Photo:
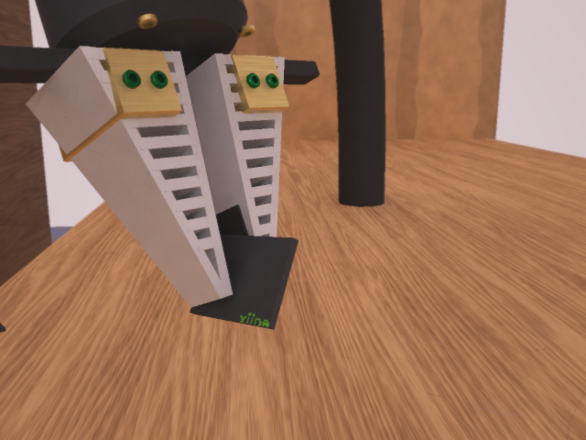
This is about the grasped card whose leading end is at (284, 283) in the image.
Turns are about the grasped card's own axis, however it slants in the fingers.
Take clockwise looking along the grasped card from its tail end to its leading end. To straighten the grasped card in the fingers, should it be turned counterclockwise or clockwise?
clockwise
